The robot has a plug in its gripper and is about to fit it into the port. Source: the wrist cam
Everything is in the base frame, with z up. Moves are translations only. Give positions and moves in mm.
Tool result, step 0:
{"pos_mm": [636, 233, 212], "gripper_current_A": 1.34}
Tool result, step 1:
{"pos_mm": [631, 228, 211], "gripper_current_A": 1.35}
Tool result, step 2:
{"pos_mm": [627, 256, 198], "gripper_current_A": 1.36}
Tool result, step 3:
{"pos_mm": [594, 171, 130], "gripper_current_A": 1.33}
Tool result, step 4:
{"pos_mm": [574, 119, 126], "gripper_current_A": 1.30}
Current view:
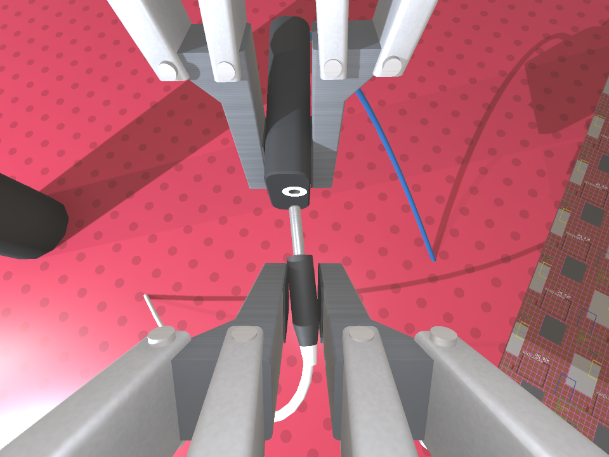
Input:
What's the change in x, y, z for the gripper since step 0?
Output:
[-62, -114, -86]

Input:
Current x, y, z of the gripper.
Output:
[574, 119, 126]

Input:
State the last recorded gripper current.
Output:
1.30 A
